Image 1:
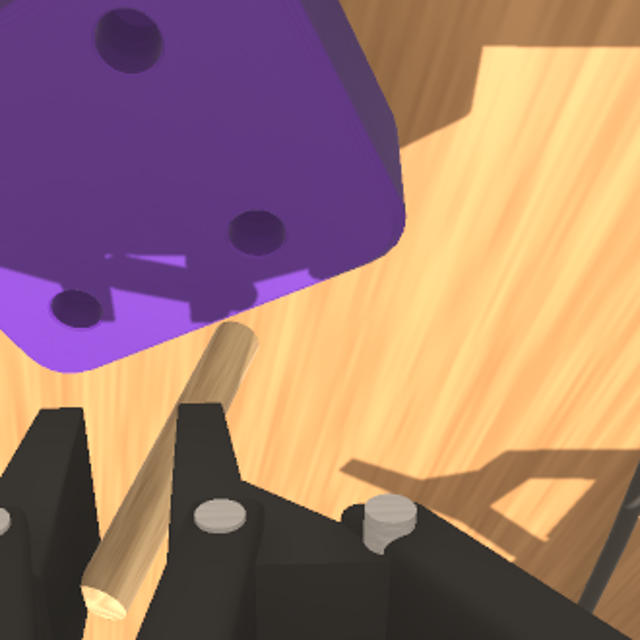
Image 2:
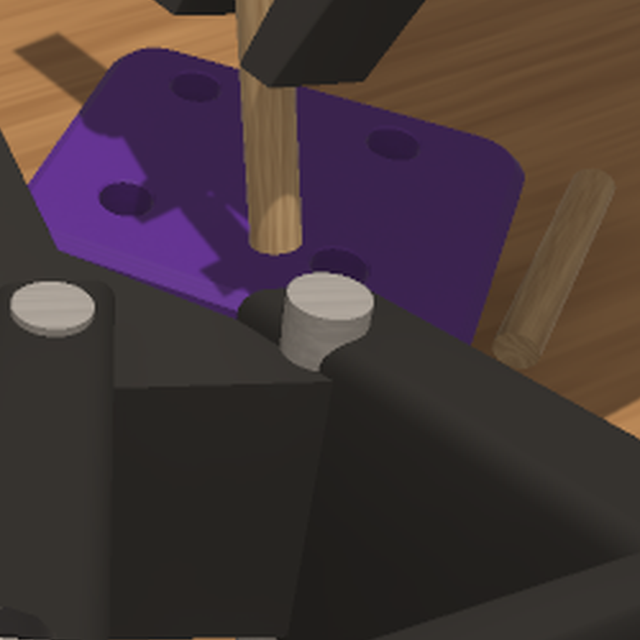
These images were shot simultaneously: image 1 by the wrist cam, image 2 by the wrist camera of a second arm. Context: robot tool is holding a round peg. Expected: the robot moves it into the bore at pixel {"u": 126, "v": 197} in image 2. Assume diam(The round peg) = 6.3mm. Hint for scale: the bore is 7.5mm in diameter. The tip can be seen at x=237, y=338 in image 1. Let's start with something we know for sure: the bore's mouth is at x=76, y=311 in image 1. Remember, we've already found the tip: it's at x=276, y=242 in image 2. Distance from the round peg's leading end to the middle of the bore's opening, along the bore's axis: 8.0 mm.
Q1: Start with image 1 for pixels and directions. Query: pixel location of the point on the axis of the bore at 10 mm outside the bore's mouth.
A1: x=65, y=361
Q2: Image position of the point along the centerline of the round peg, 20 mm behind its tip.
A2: x=181, y=447
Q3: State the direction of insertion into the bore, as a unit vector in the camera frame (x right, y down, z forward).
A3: [0.05, -0.80, 0.60]
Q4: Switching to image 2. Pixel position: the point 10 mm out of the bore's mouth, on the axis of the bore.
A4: x=135, y=141
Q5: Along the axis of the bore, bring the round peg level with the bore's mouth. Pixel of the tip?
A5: x=264, y=287
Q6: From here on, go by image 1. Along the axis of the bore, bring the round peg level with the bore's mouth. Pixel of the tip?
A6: x=239, y=298
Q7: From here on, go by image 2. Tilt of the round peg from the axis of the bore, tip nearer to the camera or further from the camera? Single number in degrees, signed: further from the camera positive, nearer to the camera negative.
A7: -12
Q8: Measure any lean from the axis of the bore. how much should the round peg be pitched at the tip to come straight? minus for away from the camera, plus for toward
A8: -12°
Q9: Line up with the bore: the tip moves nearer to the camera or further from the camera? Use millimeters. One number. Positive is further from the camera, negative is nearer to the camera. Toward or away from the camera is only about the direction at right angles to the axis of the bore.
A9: 13.0
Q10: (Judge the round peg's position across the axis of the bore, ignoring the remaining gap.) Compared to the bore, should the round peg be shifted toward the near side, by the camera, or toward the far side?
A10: Toward the far side, 13.0 mm.
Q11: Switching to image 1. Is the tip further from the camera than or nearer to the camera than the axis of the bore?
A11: nearer
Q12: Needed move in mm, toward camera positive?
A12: -7.3 mm
